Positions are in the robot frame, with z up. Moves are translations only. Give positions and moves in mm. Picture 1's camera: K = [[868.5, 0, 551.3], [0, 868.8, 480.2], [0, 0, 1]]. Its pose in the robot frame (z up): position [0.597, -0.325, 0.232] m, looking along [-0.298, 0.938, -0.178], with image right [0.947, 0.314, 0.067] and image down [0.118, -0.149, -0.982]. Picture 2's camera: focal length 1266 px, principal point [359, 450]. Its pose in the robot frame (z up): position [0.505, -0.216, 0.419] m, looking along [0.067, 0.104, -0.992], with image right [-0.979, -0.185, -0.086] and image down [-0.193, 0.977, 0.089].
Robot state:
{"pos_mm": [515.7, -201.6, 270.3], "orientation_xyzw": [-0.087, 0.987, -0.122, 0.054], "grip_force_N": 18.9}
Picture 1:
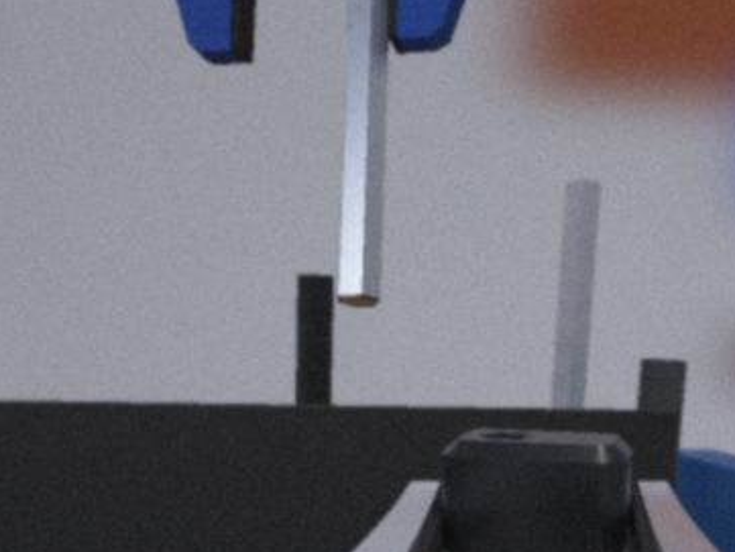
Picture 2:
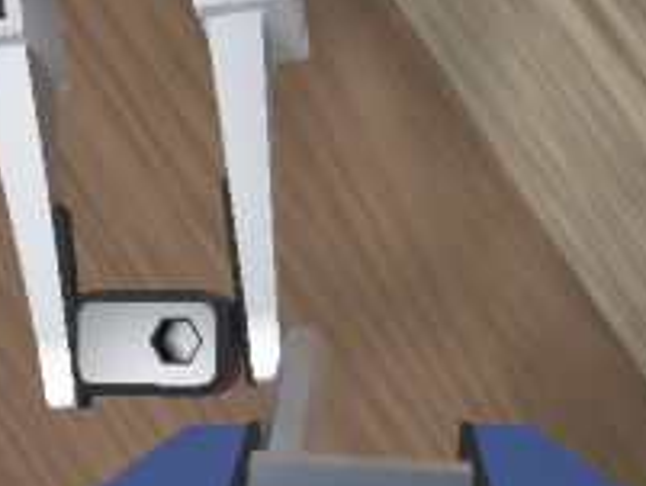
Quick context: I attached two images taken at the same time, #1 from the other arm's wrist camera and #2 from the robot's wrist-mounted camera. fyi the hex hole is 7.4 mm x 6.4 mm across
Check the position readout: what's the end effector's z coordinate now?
270.3 mm
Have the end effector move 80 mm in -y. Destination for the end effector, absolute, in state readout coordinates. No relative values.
[515.7, -281.6, 270.3]
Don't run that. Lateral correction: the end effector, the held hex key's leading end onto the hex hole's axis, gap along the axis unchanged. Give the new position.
[538.0, -198.0, 271.3]
